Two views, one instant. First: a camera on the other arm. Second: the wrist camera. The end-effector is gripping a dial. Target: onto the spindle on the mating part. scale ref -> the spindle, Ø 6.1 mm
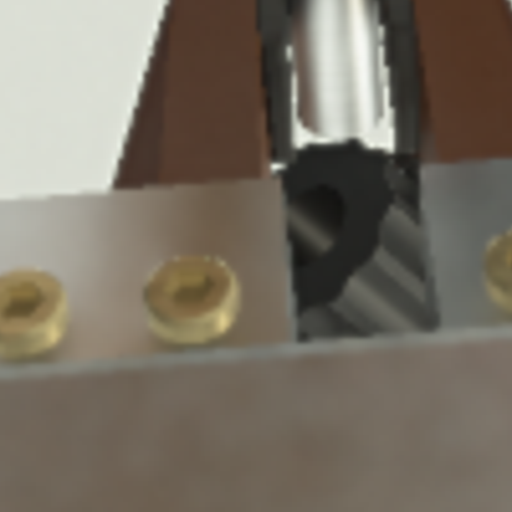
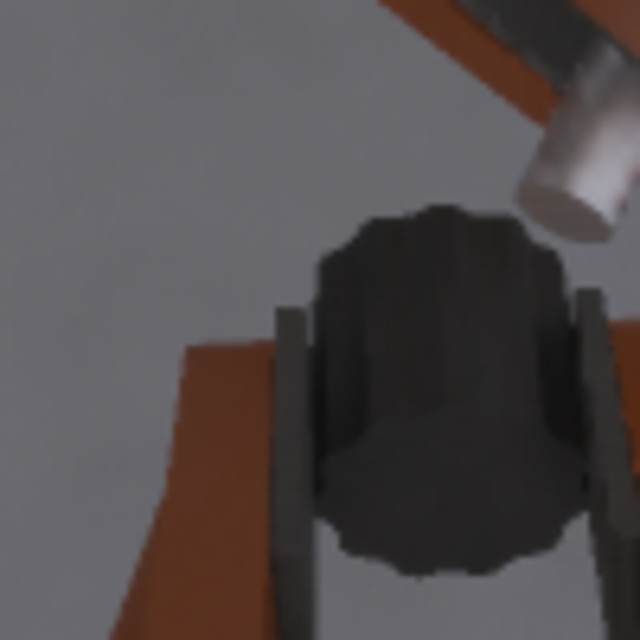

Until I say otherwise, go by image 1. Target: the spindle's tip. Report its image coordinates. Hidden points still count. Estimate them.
(340, 109)

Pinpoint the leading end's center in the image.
(307, 226)

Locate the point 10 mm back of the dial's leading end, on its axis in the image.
(389, 294)

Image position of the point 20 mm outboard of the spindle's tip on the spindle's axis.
(356, 314)

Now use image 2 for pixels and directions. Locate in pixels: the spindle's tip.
(563, 214)

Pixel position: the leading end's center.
(438, 295)

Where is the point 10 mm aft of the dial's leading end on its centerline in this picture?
(448, 435)

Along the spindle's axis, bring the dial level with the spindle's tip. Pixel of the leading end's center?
(493, 185)

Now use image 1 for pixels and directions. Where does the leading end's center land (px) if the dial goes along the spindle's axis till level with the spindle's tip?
(300, 145)

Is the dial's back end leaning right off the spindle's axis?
yes

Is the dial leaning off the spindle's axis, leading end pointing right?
no

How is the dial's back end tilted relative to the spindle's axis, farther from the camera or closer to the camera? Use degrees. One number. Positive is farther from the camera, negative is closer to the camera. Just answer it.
6

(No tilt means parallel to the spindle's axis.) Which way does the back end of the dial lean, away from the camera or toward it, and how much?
Away from the camera, 6 degrees.

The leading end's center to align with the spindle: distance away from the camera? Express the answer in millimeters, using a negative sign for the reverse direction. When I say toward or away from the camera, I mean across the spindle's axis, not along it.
3

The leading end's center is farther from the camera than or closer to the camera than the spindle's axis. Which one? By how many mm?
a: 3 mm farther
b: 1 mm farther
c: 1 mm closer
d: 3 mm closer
d

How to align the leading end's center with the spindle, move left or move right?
right

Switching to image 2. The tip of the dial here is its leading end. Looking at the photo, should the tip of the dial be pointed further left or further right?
It should be pointed further right.

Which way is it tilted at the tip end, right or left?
left

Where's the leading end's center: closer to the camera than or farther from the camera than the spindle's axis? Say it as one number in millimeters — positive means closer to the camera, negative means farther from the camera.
-1

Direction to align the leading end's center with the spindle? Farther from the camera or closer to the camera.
closer
